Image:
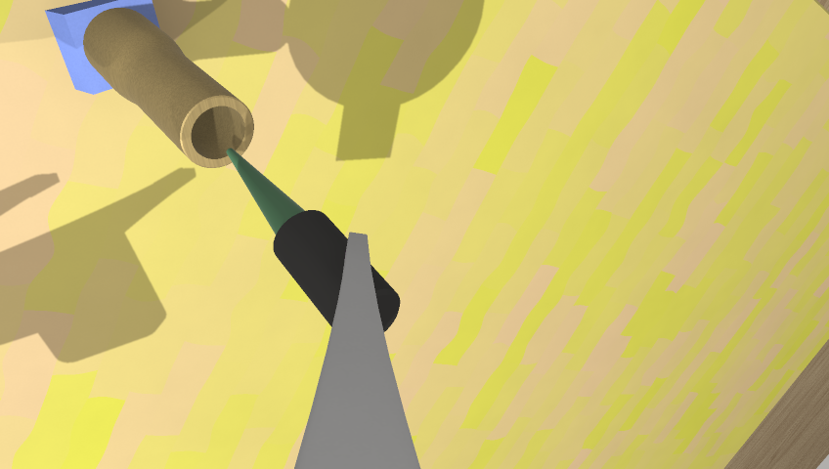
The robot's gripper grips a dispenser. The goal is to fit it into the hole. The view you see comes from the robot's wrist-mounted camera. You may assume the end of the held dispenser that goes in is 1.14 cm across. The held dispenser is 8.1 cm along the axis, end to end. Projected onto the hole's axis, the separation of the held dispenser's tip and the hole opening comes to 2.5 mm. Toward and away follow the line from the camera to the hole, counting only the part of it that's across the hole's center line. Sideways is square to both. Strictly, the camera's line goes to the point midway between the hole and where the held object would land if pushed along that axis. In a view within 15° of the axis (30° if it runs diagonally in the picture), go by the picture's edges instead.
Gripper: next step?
Tilt the dispenser's back end 4 degrees up in the image and 5 degrees closer to the camera, pivoting on its tip. Shift the dispenser 5.6 mm closer to the camera. Then guide it straight in.
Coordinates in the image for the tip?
[229, 151]
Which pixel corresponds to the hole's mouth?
[218, 133]
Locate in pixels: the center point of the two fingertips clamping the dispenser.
[348, 287]
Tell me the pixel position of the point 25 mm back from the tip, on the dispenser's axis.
[266, 194]
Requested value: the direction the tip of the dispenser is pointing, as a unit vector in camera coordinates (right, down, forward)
[-0.57, -0.56, 0.60]
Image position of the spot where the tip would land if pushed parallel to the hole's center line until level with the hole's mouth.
[226, 148]
